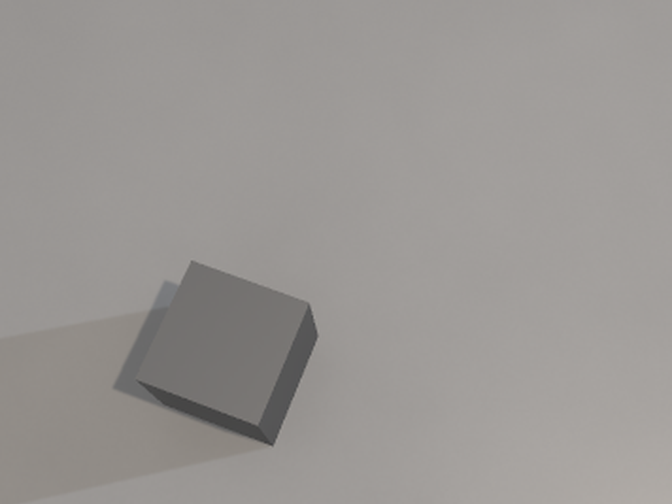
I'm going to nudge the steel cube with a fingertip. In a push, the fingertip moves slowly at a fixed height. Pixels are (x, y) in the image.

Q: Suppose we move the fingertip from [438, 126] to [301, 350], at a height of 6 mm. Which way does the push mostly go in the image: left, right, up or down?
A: down

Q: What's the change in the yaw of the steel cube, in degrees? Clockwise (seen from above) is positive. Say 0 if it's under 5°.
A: 28
